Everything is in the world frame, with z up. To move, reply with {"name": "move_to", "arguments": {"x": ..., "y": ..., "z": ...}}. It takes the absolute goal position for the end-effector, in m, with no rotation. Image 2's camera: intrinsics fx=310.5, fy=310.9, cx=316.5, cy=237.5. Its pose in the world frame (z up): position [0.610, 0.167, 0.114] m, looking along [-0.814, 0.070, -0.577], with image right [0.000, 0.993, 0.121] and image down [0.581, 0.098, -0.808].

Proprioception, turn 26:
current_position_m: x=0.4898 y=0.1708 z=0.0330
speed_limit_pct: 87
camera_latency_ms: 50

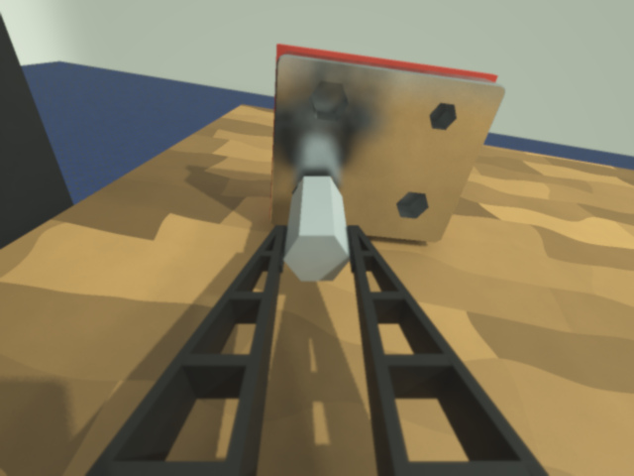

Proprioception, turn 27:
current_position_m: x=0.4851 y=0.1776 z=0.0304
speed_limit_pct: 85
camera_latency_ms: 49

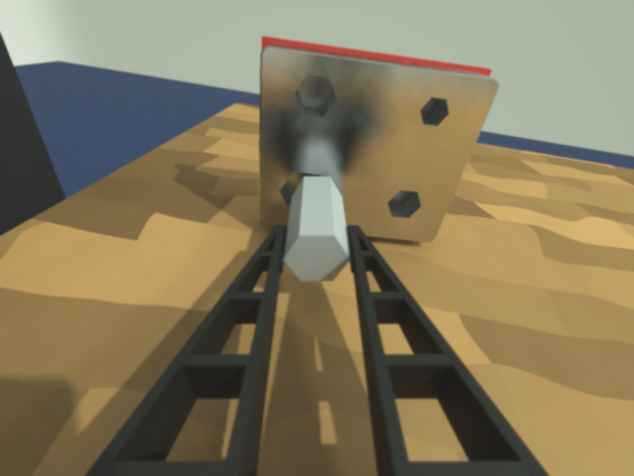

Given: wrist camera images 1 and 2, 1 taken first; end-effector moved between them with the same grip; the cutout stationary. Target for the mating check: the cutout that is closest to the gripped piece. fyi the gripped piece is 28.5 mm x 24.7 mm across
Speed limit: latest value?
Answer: 85%
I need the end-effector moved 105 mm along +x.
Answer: {"name": "move_to", "arguments": {"x": 0.5901, "y": 0.1776, "z": 0.0304}}
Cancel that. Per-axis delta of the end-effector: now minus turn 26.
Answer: x=-0.0047 y=0.0068 z=-0.0026
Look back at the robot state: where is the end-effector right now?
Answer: x=0.4851 y=0.1776 z=0.0304
